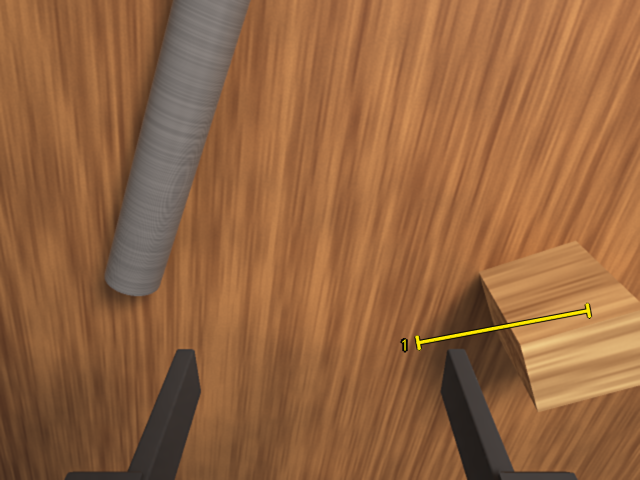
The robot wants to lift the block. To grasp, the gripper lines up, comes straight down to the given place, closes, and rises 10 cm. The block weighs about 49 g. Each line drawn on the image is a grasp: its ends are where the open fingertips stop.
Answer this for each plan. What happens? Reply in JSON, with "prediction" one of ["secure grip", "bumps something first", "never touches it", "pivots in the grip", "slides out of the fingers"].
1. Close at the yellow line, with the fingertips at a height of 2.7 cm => {"prediction": "bumps something first"}
